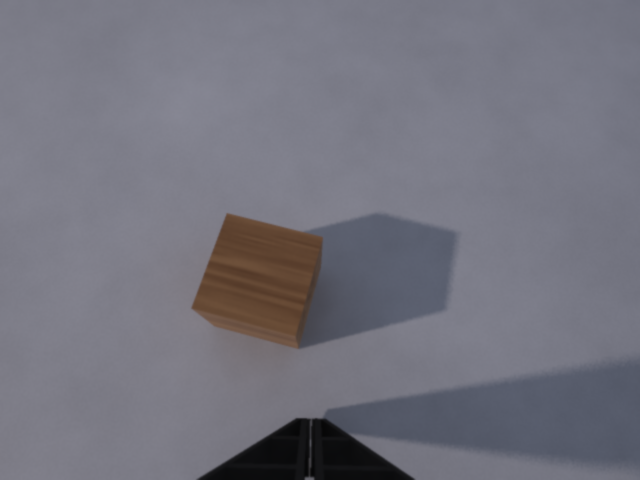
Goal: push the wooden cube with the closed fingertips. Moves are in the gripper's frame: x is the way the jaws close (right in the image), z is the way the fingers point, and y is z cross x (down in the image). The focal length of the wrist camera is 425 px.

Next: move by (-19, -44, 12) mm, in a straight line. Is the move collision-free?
No

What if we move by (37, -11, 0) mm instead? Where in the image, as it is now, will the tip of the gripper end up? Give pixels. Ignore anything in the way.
(429, 394)
